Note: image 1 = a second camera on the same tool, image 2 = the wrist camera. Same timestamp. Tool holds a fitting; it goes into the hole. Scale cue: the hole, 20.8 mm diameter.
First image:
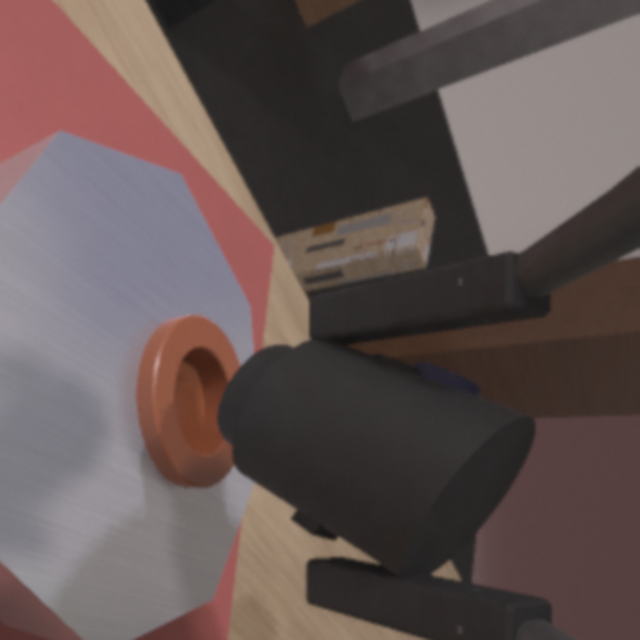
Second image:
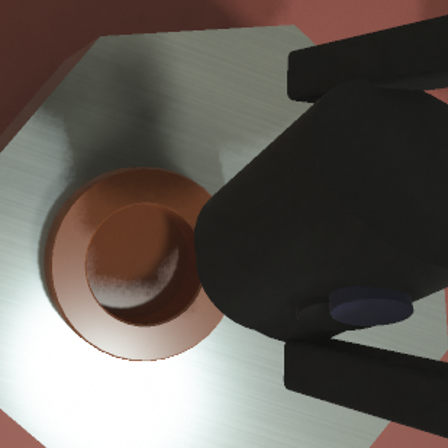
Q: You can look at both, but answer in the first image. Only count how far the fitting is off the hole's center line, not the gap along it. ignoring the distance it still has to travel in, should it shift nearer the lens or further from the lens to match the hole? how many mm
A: further from the lens, 10.2 mm
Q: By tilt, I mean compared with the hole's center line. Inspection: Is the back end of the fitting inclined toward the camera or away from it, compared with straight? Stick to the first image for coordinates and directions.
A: The back end is inclined 9° toward the camera.
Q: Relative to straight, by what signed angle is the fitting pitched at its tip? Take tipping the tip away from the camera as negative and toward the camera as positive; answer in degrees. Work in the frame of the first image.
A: -9°
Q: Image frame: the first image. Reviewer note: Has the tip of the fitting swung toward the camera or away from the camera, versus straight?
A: The tip has swung 9° away from the camera.
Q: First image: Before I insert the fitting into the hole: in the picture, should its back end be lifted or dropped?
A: Lifted
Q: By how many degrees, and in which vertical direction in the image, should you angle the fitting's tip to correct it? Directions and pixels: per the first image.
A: 29° down
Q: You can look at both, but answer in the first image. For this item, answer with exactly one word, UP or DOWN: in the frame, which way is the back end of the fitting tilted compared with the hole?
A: DOWN
